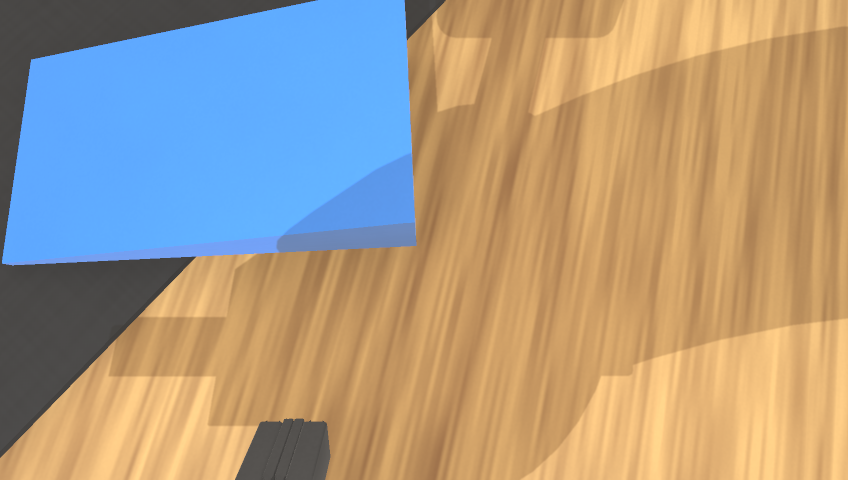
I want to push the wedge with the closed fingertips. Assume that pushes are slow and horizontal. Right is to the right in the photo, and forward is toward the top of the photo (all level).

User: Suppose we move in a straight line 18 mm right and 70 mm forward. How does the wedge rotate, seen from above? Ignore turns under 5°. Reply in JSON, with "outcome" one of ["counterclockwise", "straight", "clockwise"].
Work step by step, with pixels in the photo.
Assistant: The push goes from (297, 436) to (387, 134).
In the photo, it goes mostly up.
The center of mass is at (259, 136). Projected to the push's height, it's at (255, 131).
The push's line passes right of the center of mass.
Pushing up, right of the center of mass, turns it counterclockwise.
Answer: {"outcome": "counterclockwise"}
